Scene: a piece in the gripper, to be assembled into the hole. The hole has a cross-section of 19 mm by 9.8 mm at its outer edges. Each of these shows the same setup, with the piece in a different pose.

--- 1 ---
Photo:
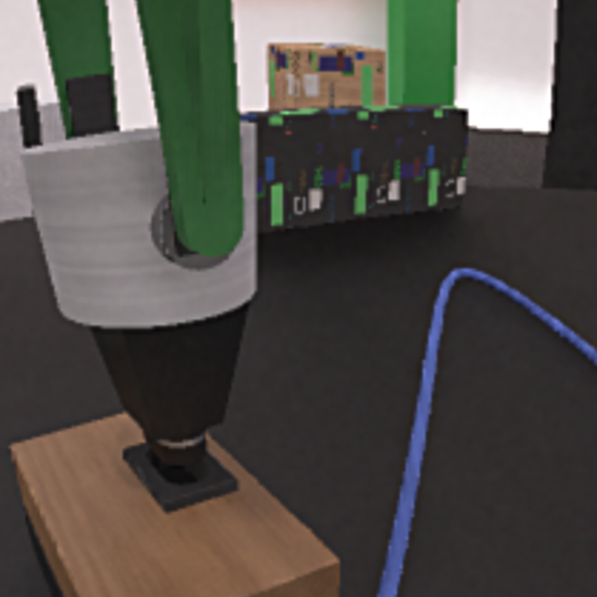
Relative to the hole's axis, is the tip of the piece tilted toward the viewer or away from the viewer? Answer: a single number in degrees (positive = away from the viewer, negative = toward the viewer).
0

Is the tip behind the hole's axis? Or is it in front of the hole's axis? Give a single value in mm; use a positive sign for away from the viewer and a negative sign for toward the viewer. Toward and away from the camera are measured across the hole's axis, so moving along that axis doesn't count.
0.0

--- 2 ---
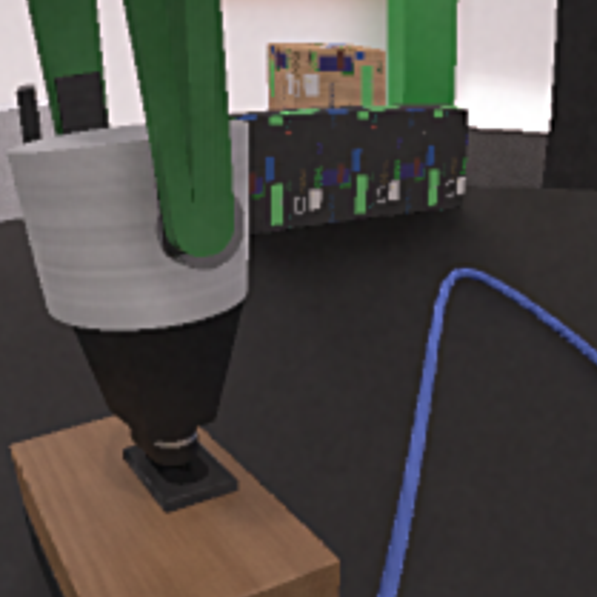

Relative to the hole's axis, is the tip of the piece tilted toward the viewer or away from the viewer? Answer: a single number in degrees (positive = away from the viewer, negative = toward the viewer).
1

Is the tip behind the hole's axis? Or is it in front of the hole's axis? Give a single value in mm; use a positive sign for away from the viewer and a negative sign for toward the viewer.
-0.5

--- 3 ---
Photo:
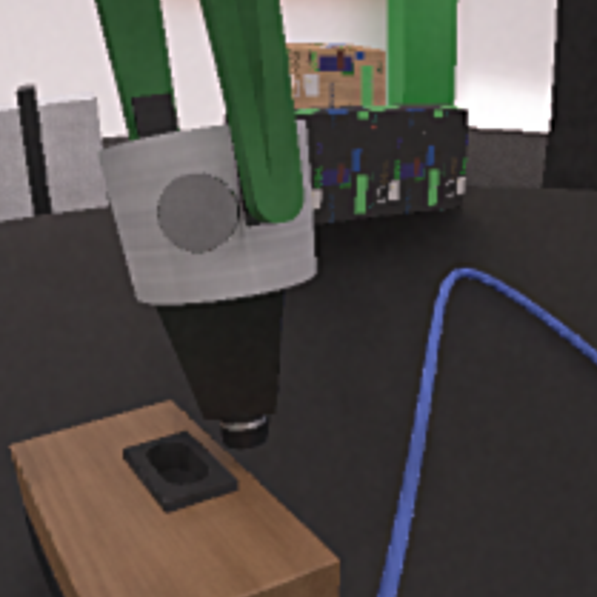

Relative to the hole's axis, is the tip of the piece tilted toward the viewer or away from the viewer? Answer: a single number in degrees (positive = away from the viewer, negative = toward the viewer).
-7

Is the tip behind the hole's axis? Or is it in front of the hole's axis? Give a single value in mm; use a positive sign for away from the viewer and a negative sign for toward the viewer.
6.3

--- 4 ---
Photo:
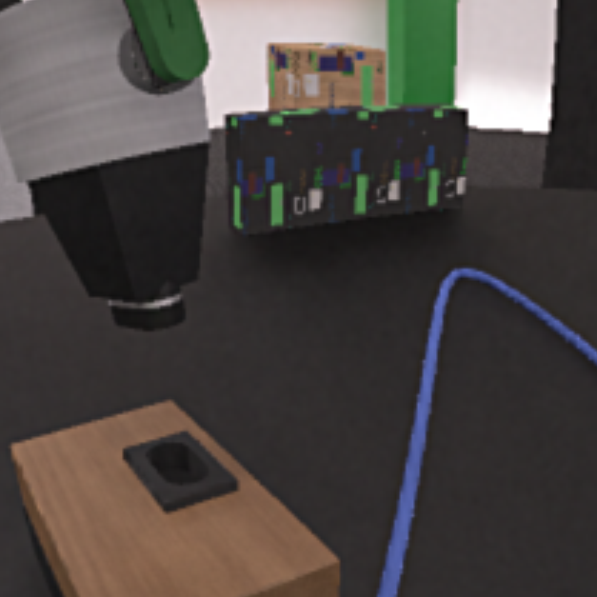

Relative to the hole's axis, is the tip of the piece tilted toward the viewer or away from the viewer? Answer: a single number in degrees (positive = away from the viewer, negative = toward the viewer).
-5

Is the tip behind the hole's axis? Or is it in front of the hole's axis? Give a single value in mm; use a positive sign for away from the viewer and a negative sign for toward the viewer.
6.3

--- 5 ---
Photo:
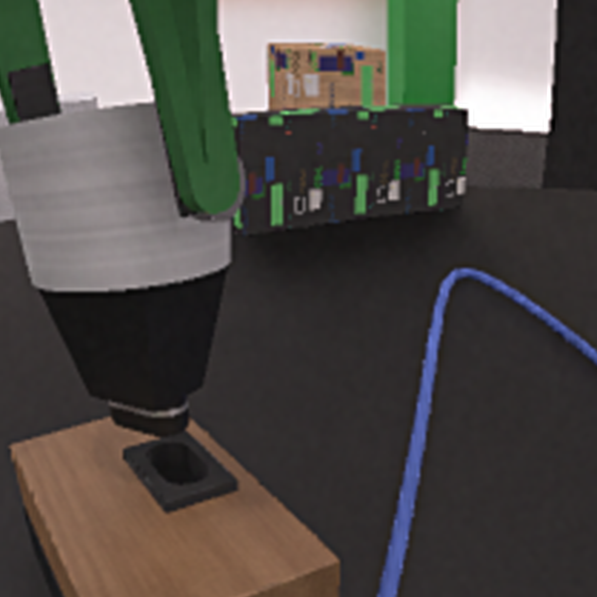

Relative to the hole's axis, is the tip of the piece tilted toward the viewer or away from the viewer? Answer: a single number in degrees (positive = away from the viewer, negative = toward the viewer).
-3

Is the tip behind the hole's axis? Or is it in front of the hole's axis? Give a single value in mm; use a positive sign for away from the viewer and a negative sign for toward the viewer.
2.5

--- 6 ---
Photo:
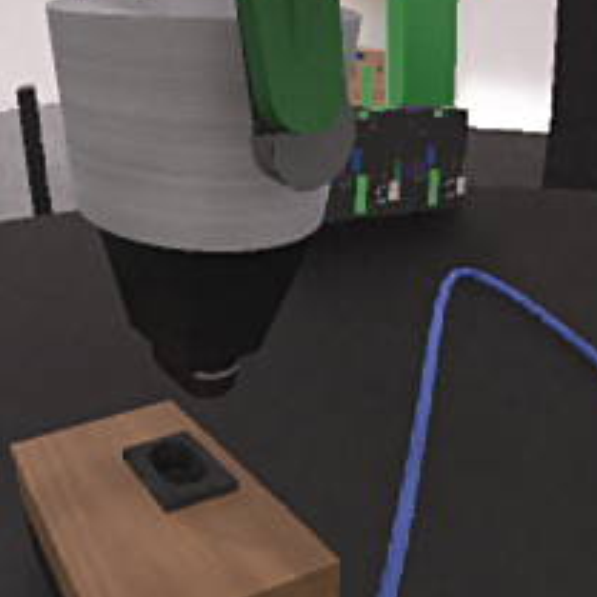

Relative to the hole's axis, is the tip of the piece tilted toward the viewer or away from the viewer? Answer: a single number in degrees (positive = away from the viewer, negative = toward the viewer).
14

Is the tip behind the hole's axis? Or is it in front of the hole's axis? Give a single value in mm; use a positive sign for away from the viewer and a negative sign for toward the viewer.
-12.4

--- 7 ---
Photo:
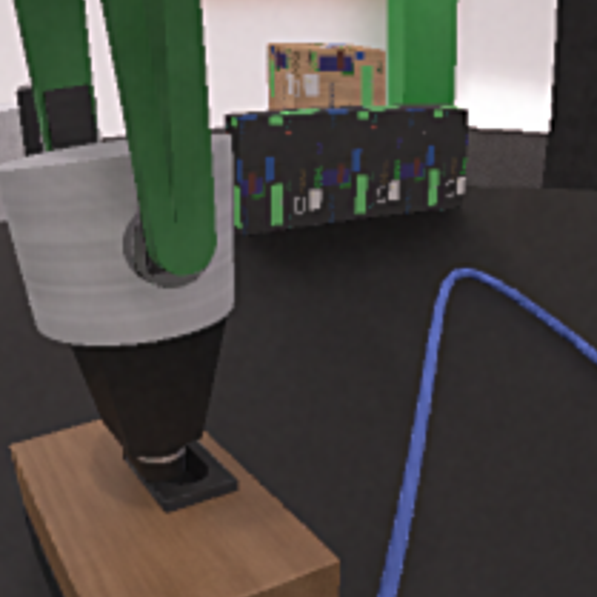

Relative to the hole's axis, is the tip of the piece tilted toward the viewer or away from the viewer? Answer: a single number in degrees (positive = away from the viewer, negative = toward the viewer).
0

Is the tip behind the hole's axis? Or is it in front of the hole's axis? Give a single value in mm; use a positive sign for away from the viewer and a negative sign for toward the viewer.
-1.9

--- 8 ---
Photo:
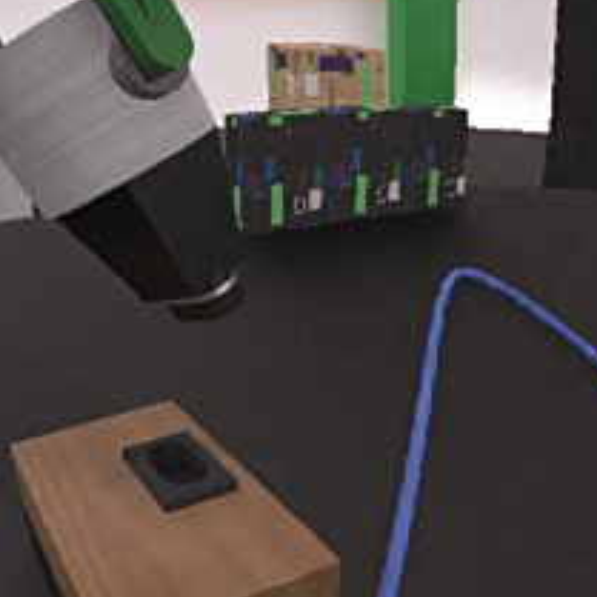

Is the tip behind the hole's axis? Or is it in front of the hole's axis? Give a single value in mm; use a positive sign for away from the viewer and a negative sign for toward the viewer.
9.6
